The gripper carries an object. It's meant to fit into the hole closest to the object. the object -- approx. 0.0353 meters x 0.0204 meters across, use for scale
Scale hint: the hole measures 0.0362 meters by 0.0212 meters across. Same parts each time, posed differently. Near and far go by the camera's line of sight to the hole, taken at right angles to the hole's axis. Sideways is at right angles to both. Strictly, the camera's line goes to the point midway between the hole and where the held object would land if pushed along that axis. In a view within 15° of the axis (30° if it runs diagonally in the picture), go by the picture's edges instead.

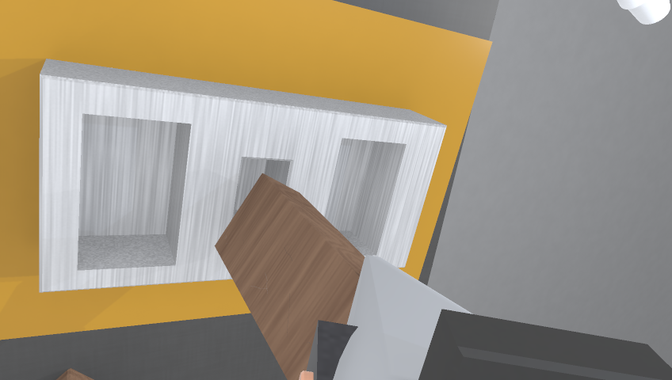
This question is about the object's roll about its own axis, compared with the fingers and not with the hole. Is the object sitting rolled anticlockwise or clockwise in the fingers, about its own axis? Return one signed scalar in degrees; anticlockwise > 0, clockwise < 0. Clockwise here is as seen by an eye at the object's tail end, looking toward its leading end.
-25
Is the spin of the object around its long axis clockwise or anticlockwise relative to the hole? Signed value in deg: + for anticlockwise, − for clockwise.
-25
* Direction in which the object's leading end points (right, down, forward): [-0.48, -0.41, 0.78]

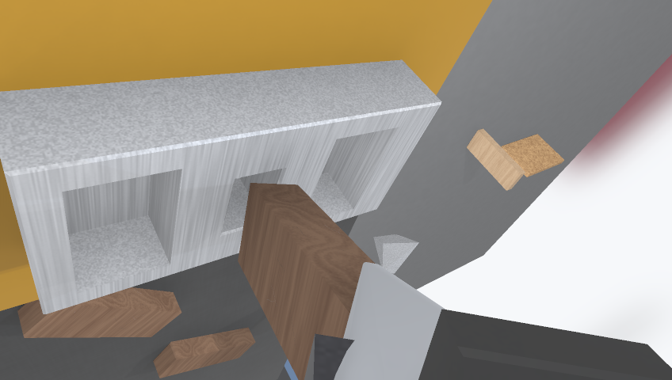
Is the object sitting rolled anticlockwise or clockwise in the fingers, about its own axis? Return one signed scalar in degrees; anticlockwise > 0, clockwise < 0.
0
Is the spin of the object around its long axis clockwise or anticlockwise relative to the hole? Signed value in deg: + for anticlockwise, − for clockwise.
-8
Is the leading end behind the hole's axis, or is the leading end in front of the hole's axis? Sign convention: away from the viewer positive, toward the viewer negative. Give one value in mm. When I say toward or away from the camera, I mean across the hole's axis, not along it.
2.0
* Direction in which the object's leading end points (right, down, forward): [-0.43, -0.38, 0.82]

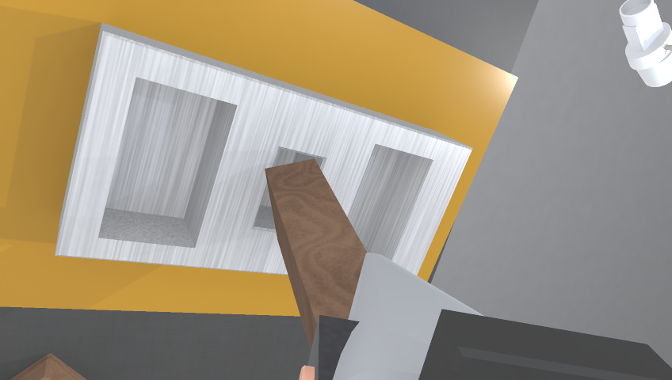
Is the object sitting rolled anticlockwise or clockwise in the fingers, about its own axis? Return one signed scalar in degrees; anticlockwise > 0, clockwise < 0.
19
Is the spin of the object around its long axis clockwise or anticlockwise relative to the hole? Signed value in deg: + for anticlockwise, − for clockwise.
28
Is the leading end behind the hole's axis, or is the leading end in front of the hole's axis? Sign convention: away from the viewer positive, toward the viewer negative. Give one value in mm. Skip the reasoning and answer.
0.1
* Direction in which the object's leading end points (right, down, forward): [-0.28, -0.49, 0.83]

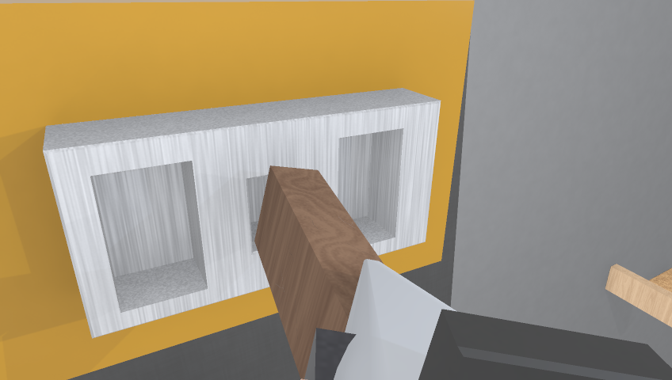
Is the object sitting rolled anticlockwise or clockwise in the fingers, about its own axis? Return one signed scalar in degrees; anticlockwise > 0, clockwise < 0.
0
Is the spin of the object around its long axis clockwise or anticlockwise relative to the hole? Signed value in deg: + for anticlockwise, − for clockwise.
-12
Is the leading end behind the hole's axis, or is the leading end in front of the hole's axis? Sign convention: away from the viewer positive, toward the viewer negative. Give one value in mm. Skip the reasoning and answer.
-8.1
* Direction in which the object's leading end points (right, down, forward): [-0.33, -0.46, 0.82]
